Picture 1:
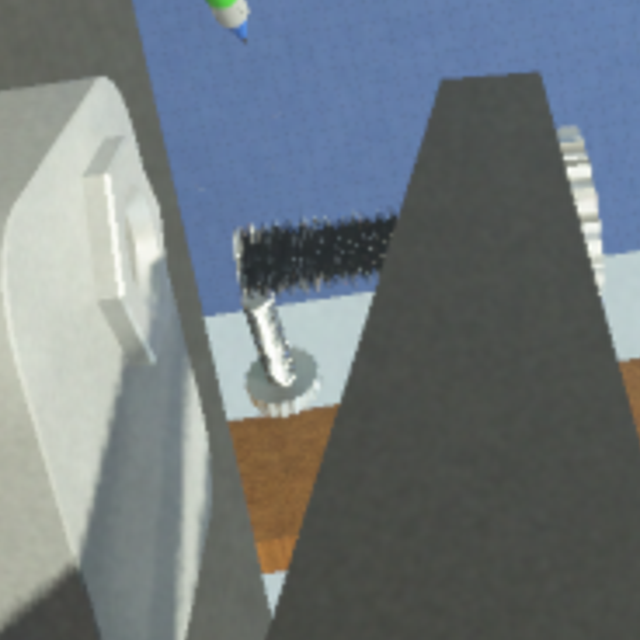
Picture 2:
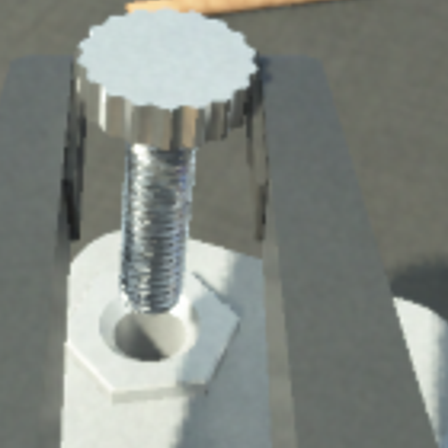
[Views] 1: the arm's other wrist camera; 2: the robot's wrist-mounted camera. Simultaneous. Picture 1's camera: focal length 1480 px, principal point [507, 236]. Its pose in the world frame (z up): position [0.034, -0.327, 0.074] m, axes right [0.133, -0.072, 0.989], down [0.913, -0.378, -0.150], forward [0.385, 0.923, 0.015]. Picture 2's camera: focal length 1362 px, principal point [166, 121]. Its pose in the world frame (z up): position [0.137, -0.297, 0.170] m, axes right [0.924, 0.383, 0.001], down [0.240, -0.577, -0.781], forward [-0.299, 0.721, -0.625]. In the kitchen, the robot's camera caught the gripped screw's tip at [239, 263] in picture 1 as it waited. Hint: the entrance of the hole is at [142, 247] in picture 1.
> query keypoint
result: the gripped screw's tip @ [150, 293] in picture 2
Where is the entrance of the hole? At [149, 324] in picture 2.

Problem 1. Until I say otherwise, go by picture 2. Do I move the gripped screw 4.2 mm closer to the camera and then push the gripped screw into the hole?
No. That move goes the wrong way. Swing the gripped screw's rear end 3° left, pivoting on its tip. Move the gripped screw 4.2 mm farther from the camera. Then guide it straight in.
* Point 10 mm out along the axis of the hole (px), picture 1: [240, 233]
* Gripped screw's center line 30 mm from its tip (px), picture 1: [535, 225]
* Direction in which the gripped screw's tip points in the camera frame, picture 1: [-0.99, 0.13, -0.08]
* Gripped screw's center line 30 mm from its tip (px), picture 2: [164, 95]
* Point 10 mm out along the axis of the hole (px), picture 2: [149, 269]
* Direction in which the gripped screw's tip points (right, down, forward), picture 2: [-0.06, 0.80, 0.60]
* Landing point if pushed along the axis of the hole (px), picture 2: [151, 348]
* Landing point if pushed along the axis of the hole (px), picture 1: [141, 278]

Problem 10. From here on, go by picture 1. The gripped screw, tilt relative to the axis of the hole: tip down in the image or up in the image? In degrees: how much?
Up, 1°

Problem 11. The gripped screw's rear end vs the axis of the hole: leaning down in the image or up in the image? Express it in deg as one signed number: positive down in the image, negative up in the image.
1
